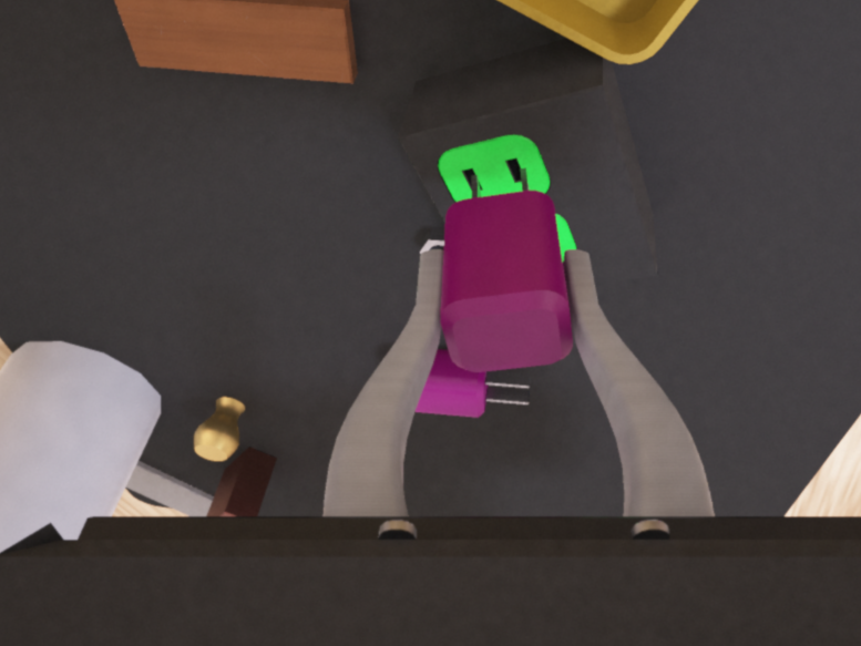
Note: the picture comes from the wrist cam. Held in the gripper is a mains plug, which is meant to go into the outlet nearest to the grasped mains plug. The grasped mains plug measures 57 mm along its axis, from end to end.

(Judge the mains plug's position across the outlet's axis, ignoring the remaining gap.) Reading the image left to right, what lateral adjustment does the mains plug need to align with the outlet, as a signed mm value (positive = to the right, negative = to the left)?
-2.0 mm
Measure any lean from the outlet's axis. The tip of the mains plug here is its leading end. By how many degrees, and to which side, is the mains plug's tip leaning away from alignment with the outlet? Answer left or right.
6 degrees, left
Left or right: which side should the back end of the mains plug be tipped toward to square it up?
Left
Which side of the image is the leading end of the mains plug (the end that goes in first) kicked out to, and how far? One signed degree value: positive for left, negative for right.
6°
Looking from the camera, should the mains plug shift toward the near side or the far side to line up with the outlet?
Far side
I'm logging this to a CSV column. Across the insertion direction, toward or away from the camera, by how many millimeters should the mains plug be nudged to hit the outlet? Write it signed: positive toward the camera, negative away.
-5.0
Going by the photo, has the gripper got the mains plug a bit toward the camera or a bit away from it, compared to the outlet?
A bit toward the camera, 5.0 mm.
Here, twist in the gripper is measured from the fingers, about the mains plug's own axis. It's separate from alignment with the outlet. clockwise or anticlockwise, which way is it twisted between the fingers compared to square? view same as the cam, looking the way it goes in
anticlockwise
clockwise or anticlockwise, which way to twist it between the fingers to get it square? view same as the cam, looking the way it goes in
clockwise
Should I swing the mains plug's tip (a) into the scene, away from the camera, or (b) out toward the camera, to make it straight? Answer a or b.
b
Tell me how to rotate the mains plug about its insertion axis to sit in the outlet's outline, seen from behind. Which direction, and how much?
Counterclockwise, 11 degrees
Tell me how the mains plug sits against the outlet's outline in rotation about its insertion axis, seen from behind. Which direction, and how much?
Clockwise, 11 degrees
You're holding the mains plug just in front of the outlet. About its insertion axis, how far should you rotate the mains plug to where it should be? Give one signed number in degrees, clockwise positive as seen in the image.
-11°
